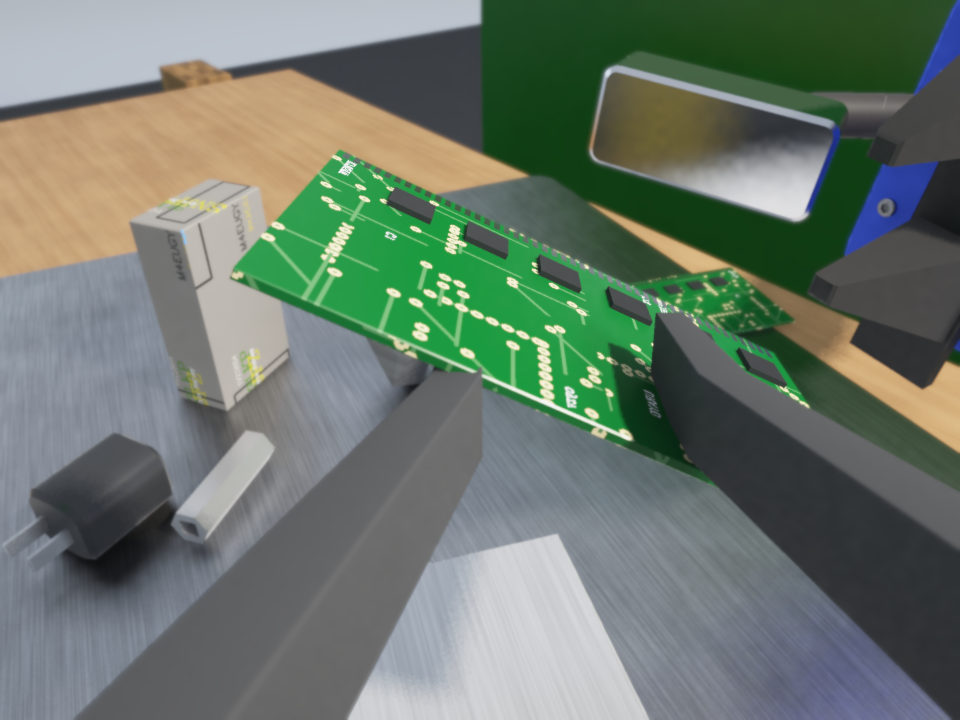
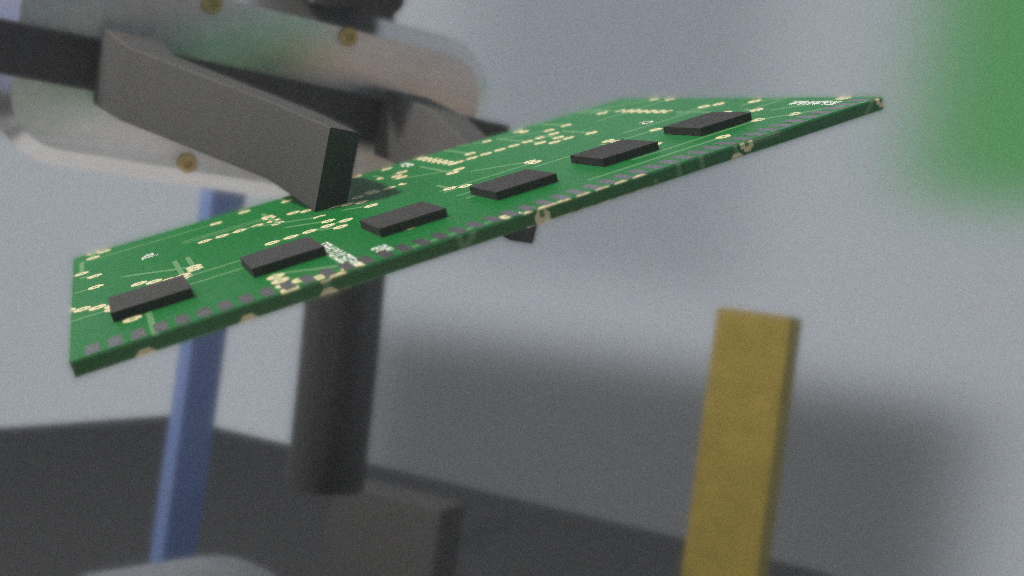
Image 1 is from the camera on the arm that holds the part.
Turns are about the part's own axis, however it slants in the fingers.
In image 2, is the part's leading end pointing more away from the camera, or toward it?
toward
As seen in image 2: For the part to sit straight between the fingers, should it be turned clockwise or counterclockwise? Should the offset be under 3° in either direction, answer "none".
clockwise
